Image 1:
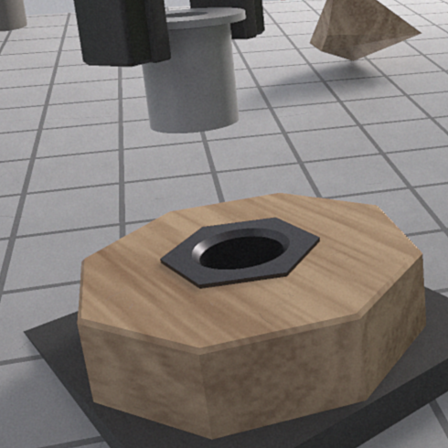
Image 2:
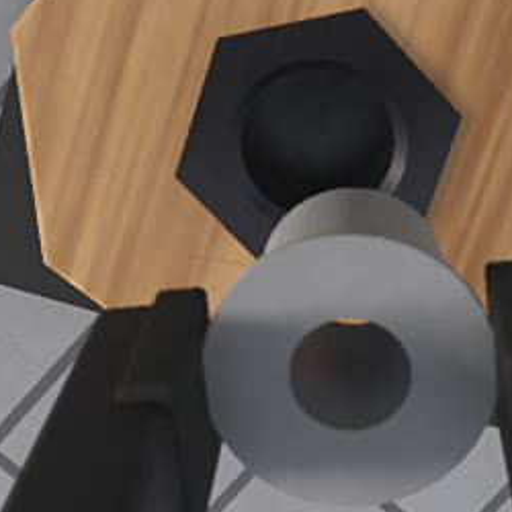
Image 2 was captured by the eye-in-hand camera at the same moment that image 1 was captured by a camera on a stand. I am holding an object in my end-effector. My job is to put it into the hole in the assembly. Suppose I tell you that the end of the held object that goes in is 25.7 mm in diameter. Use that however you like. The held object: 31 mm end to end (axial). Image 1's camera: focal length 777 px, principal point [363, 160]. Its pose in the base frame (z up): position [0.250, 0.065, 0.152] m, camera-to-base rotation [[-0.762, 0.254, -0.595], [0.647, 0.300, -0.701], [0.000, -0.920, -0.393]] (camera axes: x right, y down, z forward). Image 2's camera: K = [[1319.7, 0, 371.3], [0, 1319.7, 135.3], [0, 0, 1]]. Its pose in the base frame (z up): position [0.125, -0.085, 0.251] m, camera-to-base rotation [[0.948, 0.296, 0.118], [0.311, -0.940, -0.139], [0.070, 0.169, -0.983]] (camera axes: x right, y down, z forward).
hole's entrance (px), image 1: [241, 247]
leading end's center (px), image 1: [195, 122]
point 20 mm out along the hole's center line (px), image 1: [233, 187]
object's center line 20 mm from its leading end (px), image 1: [187, 54]
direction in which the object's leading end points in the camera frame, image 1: [0.05, 0.96, 0.29]
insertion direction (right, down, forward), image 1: [0.07, 0.95, 0.32]
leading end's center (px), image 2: [353, 275]
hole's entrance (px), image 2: [317, 147]
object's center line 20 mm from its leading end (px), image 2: [351, 335]
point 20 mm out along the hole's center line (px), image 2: [317, 182]
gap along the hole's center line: 41.2 mm
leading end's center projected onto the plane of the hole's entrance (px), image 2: [348, 186]
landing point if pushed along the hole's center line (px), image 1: [213, 250]
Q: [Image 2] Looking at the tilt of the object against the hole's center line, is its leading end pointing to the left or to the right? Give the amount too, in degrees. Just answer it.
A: 2 deg right
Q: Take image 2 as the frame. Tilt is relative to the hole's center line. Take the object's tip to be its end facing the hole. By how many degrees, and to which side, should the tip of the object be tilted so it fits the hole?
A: 2° to the left
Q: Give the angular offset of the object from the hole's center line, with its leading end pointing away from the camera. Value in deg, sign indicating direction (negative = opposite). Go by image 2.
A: 0
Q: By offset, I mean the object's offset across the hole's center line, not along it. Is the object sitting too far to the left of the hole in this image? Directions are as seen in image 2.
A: No
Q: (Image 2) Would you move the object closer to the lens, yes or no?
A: Yes
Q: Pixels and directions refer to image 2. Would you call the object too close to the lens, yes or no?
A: No
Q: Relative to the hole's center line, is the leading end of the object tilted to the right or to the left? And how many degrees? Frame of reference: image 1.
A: 1 deg left
